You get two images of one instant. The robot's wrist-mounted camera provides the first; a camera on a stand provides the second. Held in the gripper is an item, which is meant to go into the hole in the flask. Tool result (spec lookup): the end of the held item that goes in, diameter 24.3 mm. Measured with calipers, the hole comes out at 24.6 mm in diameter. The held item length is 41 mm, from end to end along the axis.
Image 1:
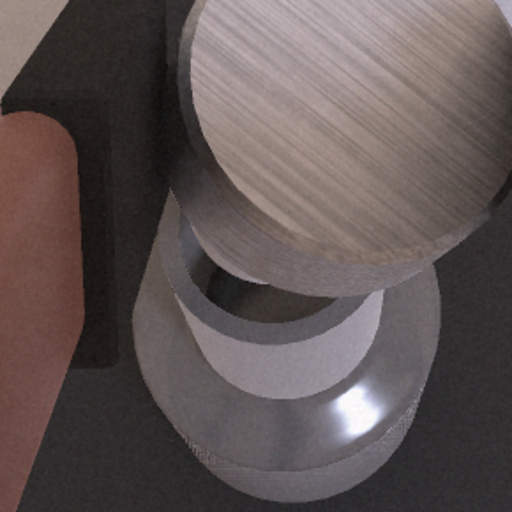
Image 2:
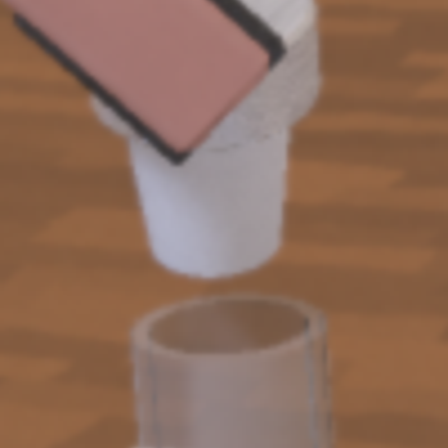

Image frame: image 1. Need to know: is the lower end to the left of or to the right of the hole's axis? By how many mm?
0.2 mm left
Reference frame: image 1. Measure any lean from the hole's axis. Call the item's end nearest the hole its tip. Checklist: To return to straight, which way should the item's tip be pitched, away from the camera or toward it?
The tip should be pitched 3.2° toward the camera.
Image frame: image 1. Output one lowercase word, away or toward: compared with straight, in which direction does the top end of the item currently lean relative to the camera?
toward
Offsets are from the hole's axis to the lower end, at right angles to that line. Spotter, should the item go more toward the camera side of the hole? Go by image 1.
No
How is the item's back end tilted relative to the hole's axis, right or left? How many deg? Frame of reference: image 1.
14.5 deg right
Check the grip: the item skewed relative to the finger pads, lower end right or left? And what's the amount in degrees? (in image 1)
14.8 deg left
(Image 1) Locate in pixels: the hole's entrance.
(275, 226)
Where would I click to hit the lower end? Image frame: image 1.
(269, 201)
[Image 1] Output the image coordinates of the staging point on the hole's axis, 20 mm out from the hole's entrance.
(267, 176)
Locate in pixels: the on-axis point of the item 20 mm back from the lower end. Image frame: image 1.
(309, 148)
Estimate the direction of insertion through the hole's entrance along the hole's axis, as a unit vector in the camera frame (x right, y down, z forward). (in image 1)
[-0.02, 0.46, 0.89]
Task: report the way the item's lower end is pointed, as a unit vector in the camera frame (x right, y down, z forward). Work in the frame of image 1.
[-0.28, 0.43, 0.86]
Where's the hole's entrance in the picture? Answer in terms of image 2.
(228, 326)
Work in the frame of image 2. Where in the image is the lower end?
(215, 240)
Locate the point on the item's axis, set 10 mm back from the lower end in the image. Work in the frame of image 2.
(211, 185)
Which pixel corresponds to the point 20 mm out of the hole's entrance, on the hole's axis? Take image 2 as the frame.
(219, 201)
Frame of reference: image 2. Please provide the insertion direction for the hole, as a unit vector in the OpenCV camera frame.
[0.07, 0.97, 0.23]
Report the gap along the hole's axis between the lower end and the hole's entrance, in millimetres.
13.8
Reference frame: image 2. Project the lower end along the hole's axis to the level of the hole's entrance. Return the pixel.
(221, 327)
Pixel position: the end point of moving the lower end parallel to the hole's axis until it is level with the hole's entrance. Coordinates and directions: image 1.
(274, 233)
